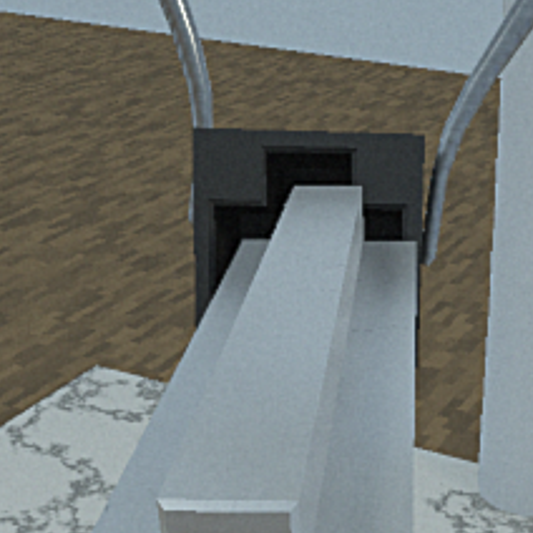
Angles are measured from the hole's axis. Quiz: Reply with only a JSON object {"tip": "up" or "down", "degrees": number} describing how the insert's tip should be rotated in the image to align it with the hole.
{"tip": "down", "degrees": 16}
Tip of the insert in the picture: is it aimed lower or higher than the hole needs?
higher
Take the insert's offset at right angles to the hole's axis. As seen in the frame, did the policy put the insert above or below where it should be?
Below
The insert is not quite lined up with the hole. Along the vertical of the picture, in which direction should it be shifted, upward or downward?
Upward
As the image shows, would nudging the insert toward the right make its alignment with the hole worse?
Yes
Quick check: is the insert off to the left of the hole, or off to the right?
It's off to the right.
